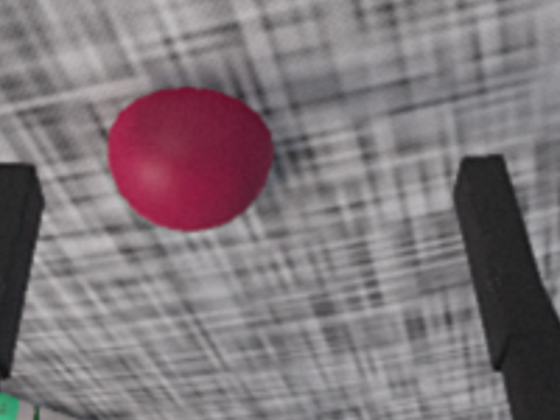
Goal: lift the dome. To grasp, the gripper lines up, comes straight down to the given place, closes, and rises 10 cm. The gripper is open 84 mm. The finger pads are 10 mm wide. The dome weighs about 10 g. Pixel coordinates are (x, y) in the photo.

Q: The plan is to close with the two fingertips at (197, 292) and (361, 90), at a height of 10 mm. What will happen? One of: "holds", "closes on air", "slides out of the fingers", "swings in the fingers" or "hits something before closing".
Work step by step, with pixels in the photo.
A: Way in: clear.
The fingers overlap it by 2 mm from their tips.
They meet a corner or a slope.
That's too steep for friction to hold.
Answer: slides out of the fingers
